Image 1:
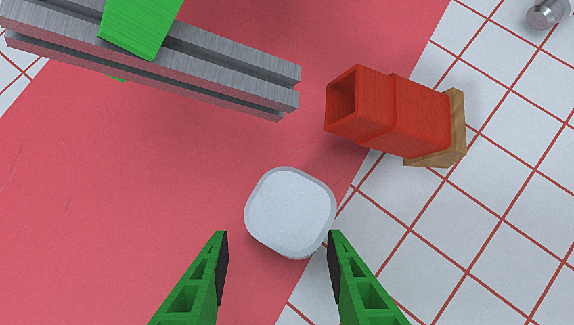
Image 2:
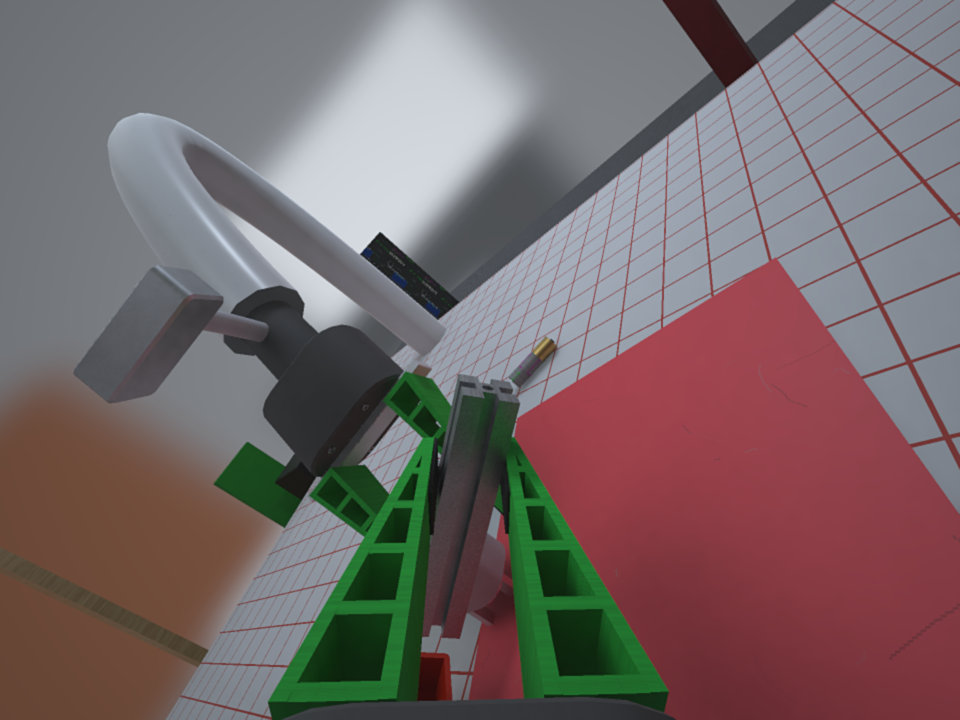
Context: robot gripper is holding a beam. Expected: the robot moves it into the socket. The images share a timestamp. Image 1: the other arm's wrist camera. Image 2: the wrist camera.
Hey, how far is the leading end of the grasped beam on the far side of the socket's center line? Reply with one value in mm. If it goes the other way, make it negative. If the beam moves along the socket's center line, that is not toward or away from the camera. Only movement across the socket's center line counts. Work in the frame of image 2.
+6.5
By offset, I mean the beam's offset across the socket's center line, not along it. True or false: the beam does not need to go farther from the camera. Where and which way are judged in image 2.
True
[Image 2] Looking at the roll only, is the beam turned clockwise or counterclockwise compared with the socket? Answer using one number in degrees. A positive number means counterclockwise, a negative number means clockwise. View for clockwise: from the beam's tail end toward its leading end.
0
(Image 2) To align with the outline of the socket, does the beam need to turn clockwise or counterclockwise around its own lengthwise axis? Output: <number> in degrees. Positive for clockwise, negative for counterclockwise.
0
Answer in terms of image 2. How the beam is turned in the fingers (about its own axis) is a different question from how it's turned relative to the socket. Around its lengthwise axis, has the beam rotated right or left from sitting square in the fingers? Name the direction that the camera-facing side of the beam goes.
Right
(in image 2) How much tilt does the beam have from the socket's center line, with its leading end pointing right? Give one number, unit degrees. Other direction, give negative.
0
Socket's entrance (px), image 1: (340, 98)
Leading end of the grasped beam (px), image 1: (288, 95)
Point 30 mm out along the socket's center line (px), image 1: (286, 80)
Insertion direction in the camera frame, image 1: [0.87, 0.20, 0.44]
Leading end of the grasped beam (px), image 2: (434, 616)
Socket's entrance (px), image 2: (419, 680)
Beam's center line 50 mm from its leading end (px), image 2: (458, 515)
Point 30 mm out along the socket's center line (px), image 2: (432, 625)
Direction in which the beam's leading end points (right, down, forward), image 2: [-0.21, 0.94, 0.27]
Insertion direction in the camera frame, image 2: [-0.21, 0.94, 0.27]
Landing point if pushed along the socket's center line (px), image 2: (422, 666)
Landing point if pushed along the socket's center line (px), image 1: (338, 111)
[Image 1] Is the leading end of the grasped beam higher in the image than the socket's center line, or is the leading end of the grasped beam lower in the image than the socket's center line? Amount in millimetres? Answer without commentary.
Lower, 6.1 mm
